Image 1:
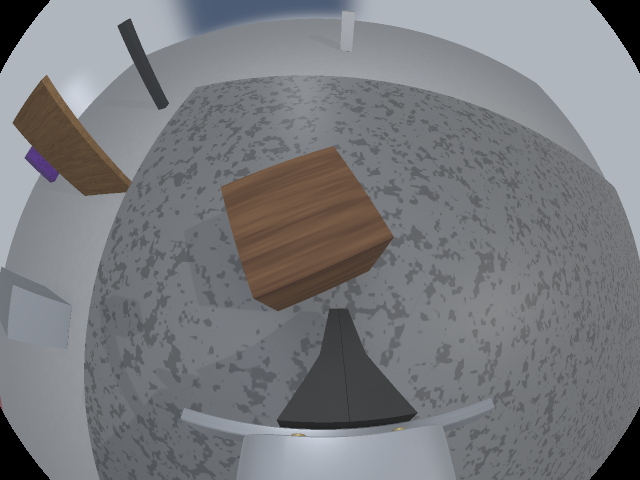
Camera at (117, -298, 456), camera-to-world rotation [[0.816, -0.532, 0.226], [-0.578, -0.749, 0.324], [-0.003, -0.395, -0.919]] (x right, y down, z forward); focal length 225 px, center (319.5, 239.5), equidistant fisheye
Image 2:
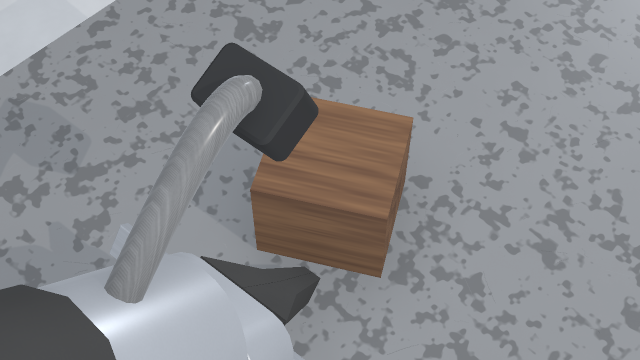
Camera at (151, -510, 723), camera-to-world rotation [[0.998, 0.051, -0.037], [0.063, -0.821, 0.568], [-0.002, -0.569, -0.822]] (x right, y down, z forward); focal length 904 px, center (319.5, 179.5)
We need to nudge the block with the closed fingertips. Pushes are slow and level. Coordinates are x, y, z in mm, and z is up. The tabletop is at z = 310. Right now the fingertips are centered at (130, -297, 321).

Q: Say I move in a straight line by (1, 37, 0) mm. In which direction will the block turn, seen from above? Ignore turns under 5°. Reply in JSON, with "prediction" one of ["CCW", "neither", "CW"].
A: {"prediction": "CW"}

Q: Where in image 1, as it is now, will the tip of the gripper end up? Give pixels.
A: (303, 266)

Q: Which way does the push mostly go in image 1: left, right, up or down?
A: up

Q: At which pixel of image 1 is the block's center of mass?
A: (303, 233)

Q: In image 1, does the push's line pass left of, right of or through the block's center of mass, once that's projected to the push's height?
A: Left of it
